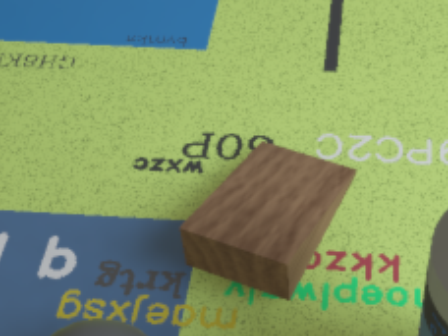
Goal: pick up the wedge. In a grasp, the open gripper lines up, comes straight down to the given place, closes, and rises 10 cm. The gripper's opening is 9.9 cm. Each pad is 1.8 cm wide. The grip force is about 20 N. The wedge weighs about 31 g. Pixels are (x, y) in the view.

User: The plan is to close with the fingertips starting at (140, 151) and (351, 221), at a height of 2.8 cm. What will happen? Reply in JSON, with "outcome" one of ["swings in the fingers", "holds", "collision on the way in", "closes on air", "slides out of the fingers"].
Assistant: {"outcome": "closes on air"}
